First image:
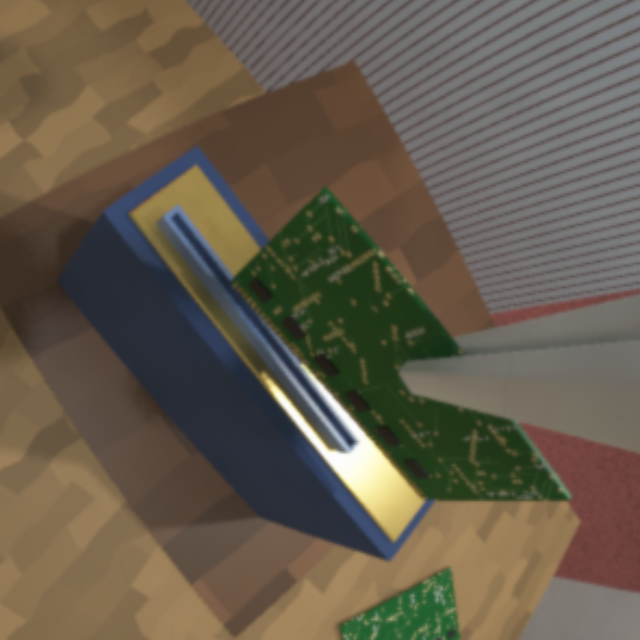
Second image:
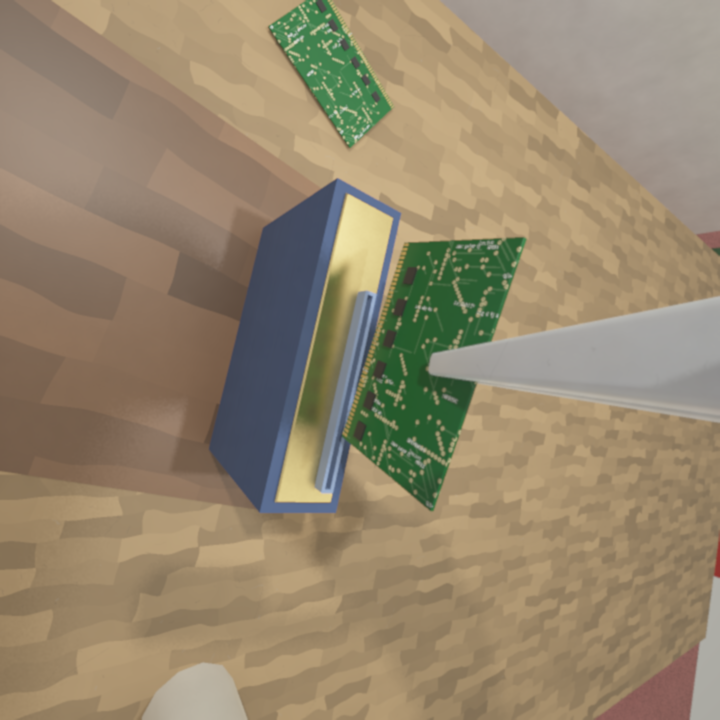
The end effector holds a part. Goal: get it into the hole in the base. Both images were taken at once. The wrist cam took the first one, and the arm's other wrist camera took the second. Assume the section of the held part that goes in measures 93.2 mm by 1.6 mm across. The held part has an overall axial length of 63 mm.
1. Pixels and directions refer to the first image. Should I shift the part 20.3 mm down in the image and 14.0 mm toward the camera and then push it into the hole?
No. That move goes the wrong way. Swing the part's tail end 7° down in the image and 6° away from the camera, pivoting on its leading end. Move the part 20.3 mm up in the image and 14.0 mm toward the camera. Then push it straight in.
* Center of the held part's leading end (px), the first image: [332, 395]
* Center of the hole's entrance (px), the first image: [268, 336]
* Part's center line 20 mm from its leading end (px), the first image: [365, 385]
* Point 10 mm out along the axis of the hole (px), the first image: [284, 333]
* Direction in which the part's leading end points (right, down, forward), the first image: [-0.40, 0.20, 0.90]
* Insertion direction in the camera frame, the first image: [-0.50, 0.08, 0.86]
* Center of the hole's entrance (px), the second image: [349, 390]
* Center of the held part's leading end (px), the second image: [373, 341]
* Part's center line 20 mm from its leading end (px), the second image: [399, 350]
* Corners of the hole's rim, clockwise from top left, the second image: [367, 296], [372, 298], [330, 487], [325, 487]
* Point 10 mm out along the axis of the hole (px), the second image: [360, 393]
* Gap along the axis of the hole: 10.5 mm
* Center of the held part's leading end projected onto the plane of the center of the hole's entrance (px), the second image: [361, 340]
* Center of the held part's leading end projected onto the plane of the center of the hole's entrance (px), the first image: [314, 396]
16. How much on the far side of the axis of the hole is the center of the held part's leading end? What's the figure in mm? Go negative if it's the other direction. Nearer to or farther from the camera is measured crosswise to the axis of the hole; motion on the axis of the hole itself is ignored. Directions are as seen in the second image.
2.1
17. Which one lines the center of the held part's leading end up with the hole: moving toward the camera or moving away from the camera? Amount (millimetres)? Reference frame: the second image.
2.1 mm toward
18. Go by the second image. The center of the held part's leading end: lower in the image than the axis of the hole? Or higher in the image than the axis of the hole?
Higher
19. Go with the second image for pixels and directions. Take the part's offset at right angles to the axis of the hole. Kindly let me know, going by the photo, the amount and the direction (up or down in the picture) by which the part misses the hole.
Up, 24.6 mm
